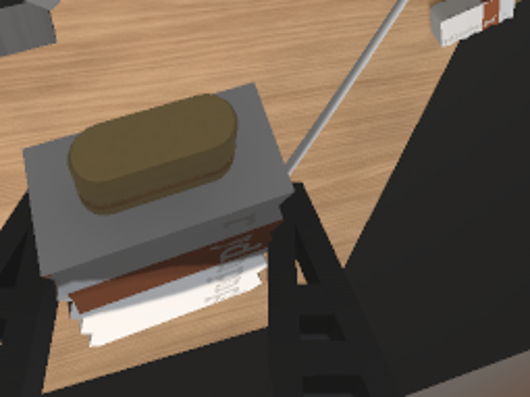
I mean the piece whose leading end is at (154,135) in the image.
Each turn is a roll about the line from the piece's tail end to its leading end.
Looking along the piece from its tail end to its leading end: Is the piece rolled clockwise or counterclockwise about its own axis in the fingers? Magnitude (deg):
18.7 degrees clockwise
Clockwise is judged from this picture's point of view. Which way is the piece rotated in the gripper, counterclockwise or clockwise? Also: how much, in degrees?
18.7 degrees counterclockwise
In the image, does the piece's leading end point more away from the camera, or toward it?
toward
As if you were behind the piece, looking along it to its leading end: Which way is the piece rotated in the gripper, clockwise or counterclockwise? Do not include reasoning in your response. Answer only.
clockwise
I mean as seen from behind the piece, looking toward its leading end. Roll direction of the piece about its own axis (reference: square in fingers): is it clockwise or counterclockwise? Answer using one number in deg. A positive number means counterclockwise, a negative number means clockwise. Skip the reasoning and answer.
-18.7
